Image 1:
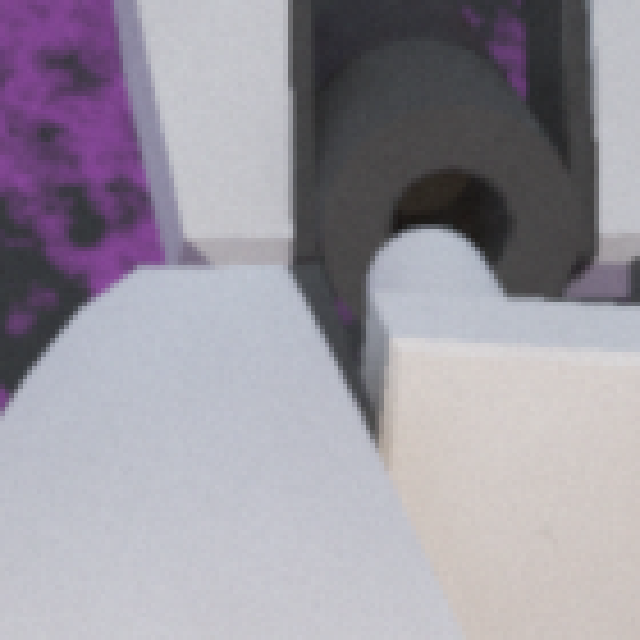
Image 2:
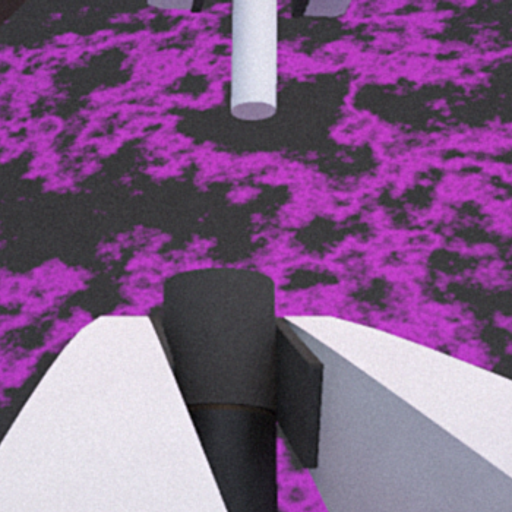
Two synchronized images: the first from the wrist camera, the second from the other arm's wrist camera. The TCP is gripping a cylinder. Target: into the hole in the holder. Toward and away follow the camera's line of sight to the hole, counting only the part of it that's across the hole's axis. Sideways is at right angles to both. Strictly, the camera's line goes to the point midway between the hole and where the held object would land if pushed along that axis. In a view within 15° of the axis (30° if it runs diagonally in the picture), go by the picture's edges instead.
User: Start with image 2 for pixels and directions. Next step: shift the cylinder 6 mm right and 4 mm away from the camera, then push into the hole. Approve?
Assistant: Not yet. That move goes the wrong way. Tilt the cylinder's rear end 4 deg away from the camera, pivoting on its tip. Shift the cylinder 6 mm left and 4 mm away from the camera. Then push it straight in.
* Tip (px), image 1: (427, 288)
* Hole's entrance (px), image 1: (450, 231)
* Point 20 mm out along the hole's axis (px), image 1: (488, 315)
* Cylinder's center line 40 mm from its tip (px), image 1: (520, 469)
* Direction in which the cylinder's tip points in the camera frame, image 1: [0.02, -0.26, 0.97]
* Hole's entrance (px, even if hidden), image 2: (218, 285)
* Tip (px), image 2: (253, 110)
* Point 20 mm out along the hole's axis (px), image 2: (219, 172)
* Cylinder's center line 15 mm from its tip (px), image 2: (254, 27)
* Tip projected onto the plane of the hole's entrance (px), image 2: (254, 277)
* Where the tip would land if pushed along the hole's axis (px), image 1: (379, 167)
